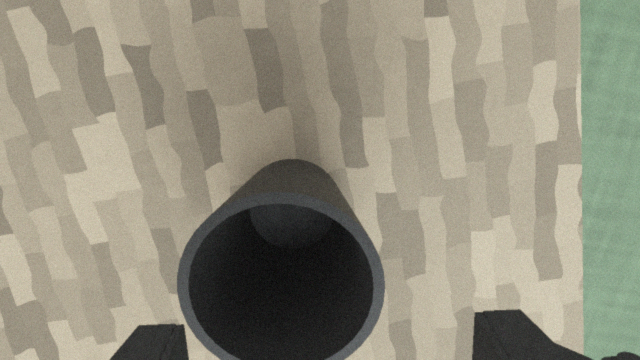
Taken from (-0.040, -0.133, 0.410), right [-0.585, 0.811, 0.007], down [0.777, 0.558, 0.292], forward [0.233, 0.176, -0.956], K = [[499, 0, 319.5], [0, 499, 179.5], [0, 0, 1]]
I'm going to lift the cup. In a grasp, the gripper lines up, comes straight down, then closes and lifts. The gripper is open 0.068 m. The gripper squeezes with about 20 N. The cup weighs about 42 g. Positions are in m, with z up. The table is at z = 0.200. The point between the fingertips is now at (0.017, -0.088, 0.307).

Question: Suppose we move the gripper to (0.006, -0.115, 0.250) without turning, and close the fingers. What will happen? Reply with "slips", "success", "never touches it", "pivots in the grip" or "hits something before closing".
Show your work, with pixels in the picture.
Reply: Open fingertips: (179, 182) and (382, 173)
Their height above the table: 0.050 m
Way in: clear.
The fingers overlap it by 0.024 m from their tips.
They meet a corner or a slope.
That's too steep for friction to hold.
Answer: slips

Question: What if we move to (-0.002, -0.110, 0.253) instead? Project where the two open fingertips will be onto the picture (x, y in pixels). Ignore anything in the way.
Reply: (201, 176) and (409, 167)
